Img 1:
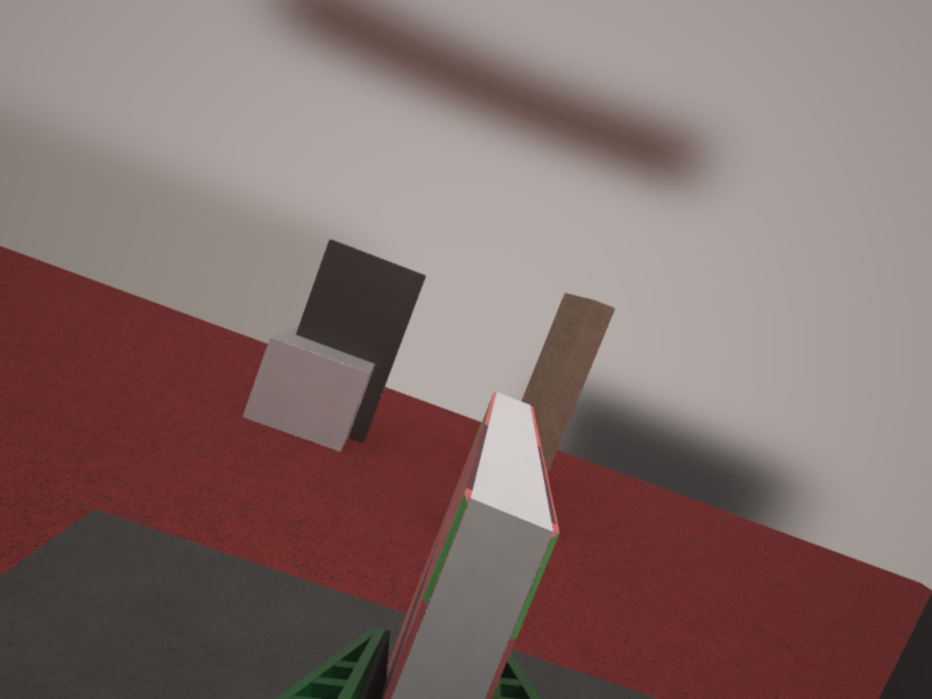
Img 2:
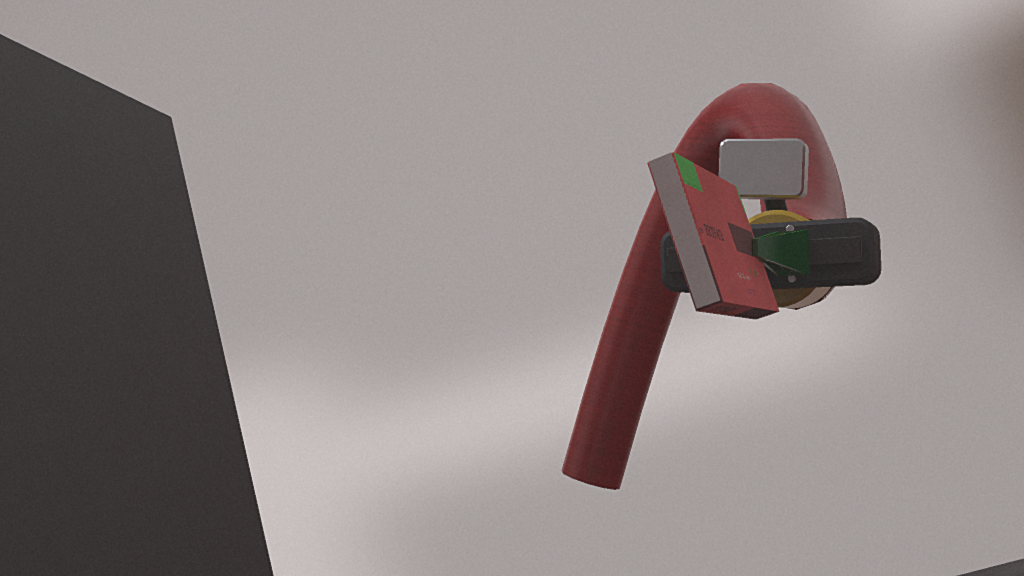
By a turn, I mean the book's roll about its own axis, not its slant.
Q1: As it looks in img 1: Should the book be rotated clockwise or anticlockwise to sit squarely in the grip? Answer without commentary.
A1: Anticlockwise
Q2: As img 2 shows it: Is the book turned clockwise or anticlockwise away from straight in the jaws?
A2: Anticlockwise
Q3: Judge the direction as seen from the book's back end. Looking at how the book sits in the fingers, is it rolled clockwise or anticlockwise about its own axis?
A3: Clockwise
